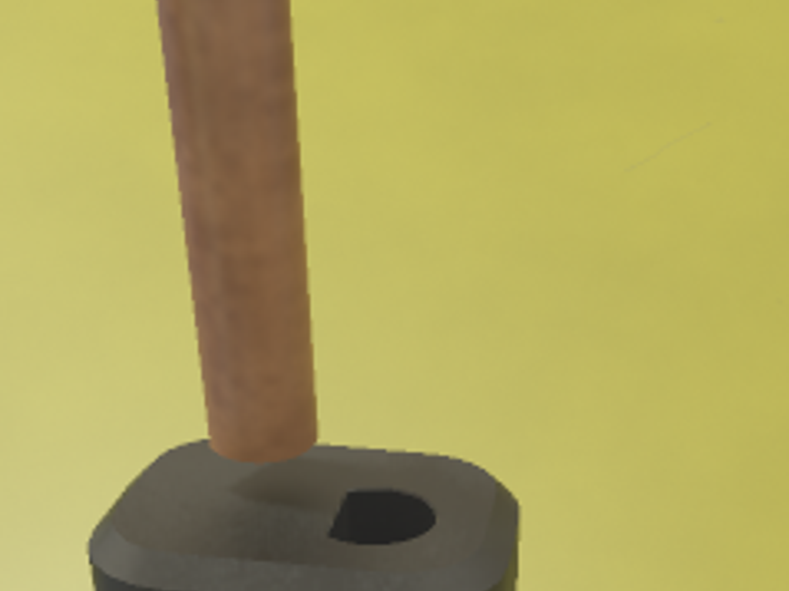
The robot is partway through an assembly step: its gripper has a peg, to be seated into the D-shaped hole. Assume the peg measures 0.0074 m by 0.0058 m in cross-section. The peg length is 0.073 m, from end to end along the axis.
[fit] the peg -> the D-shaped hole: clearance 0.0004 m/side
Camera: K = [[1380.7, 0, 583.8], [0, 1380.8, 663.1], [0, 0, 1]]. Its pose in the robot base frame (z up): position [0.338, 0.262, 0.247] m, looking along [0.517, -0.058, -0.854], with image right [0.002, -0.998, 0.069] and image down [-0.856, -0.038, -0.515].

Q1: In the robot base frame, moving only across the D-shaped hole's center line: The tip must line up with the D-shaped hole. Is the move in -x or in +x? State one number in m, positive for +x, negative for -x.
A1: -0.0042

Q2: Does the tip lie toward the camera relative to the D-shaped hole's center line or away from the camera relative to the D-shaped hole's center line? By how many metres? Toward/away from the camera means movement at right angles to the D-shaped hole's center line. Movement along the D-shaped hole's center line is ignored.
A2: away, 0.0058 m

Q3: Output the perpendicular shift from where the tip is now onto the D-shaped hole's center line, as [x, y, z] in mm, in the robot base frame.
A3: [-4.2, -7.9, 2.0]

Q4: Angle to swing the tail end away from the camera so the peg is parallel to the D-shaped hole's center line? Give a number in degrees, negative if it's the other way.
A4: 5

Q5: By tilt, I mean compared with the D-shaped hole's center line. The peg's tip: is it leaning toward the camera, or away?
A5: away

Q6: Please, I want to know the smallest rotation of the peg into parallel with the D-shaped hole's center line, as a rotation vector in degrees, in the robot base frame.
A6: [0, 5, 0]

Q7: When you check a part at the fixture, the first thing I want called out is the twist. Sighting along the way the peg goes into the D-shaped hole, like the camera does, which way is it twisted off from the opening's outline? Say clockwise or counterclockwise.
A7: clockwise

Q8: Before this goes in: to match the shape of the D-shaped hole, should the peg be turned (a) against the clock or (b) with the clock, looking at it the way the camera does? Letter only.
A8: a

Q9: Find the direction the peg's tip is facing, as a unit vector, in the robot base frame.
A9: [-0.35, 0.00, -0.94]
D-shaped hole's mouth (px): (374, 514)
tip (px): (263, 435)
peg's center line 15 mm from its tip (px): (243, 218)
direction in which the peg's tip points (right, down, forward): [-0.06, 0.78, 0.62]
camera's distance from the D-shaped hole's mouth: 9.4 cm
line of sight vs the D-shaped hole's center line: 63°
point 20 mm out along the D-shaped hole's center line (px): (367, 210)
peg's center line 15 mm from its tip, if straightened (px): (247, 211)
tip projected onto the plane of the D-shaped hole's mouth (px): (266, 478)
